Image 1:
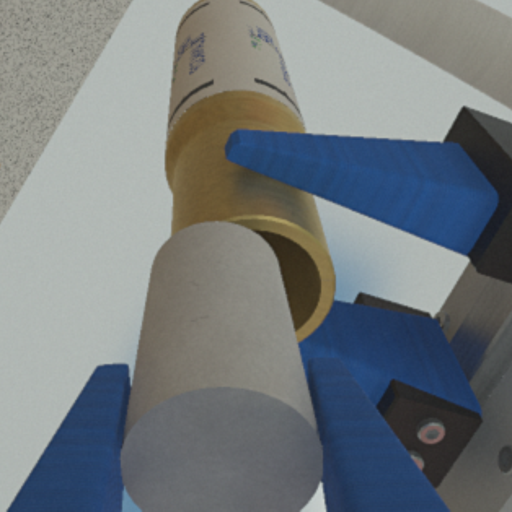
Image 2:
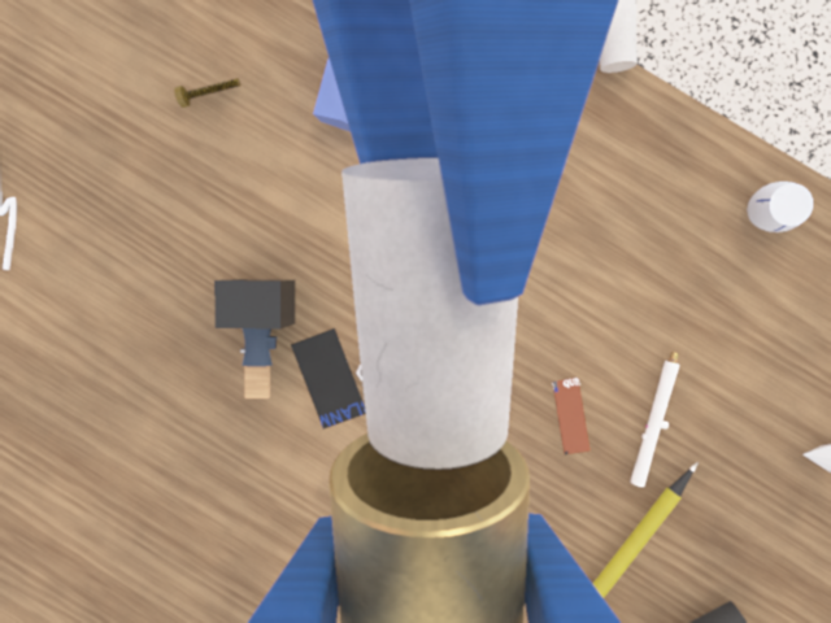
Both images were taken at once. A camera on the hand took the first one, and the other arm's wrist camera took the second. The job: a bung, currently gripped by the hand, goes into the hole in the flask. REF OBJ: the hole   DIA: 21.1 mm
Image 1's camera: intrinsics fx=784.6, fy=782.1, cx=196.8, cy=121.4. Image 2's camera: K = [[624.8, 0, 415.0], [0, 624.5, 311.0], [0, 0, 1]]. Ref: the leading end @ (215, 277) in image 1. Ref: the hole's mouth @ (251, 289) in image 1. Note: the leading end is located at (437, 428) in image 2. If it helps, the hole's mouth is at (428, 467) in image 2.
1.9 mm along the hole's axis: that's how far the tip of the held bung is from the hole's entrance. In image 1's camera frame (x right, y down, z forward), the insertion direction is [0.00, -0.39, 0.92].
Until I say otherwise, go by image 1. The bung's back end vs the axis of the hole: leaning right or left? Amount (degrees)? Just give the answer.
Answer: 0°
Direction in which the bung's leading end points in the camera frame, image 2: [0.02, 0.94, 0.34]
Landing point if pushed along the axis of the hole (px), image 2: (437, 440)
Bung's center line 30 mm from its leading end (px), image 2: (434, 212)
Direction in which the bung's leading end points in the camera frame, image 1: [0.00, -0.39, 0.92]
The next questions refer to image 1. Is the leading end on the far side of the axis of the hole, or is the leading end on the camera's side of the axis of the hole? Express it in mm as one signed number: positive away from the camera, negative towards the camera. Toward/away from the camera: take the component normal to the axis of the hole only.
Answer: -4.0
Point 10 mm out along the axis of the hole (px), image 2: (427, 398)
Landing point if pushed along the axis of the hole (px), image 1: (214, 270)
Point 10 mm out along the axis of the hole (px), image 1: (256, 331)
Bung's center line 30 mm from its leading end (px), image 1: (220, 429)
